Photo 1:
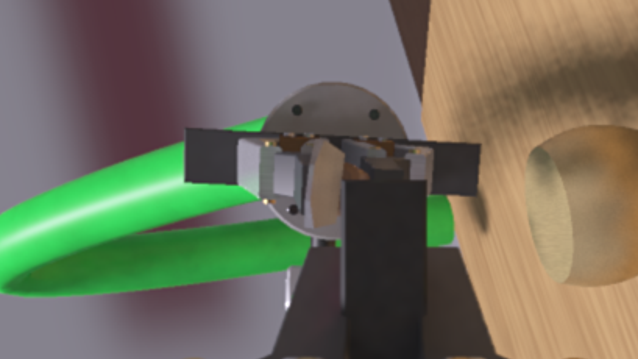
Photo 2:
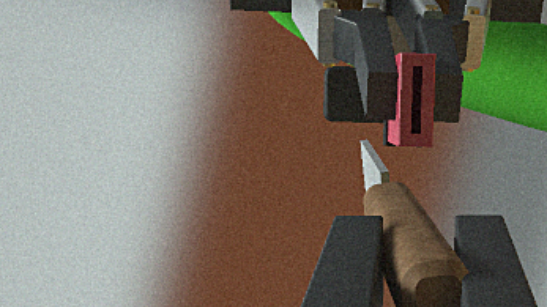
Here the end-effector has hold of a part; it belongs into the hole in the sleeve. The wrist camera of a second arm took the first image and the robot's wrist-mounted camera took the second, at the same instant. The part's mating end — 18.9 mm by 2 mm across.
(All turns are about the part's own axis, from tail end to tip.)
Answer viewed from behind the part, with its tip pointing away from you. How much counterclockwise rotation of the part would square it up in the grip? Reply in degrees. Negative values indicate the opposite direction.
-5.0

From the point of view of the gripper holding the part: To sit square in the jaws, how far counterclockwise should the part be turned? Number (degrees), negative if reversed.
-5.0

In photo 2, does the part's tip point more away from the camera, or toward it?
away
